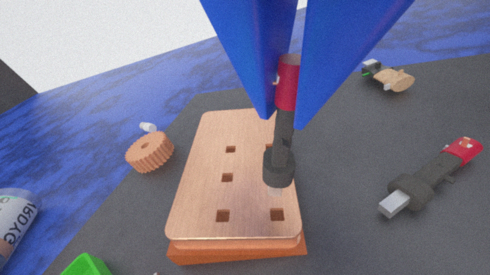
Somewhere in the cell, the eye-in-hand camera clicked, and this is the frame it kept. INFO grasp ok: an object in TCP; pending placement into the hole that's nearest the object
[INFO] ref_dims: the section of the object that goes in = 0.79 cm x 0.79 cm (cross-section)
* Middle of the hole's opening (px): (277, 214)
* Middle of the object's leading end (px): (274, 191)
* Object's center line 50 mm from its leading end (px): (284, 124)
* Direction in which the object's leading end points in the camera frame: [0.00, 0.78, 0.63]
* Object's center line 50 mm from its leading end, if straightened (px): (273, 127)
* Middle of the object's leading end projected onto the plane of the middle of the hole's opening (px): (274, 205)
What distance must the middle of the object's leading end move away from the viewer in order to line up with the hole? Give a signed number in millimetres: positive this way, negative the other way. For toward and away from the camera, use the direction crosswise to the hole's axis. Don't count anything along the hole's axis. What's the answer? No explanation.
-6.0
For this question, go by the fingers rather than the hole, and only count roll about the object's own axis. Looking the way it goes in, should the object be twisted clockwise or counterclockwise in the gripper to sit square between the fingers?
It should be twisted clockwise in the gripper.
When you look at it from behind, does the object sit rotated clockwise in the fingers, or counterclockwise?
counterclockwise
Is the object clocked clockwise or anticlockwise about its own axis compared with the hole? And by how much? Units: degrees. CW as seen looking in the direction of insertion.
Clockwise, 2°
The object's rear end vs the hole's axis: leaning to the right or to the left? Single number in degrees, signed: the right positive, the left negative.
+6
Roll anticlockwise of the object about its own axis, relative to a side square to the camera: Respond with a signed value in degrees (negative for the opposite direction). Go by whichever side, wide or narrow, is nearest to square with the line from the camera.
+9
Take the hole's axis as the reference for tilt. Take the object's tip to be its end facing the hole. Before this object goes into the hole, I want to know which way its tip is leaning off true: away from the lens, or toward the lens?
Toward the lens
